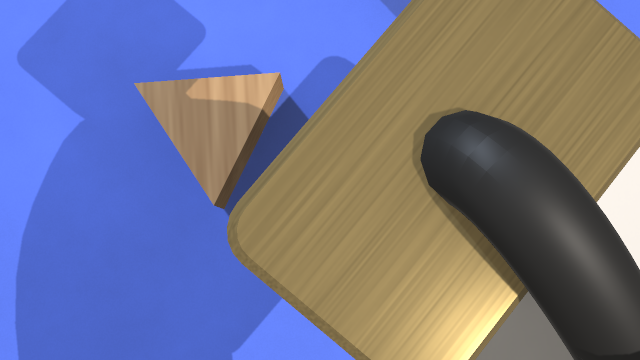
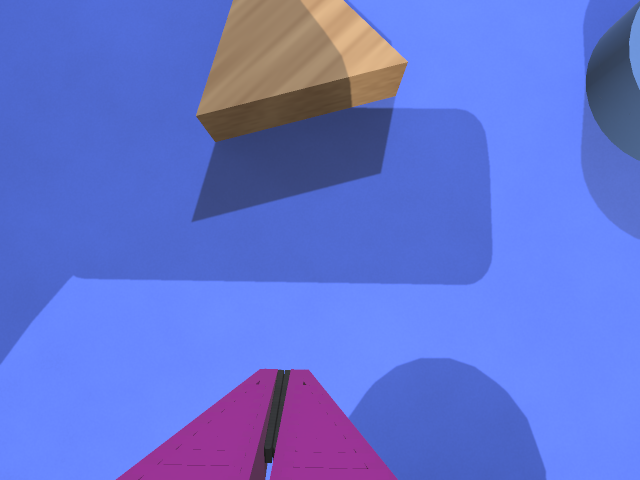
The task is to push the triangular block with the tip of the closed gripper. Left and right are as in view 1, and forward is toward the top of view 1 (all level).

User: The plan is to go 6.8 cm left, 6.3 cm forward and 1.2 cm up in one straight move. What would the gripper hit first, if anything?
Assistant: Nothing
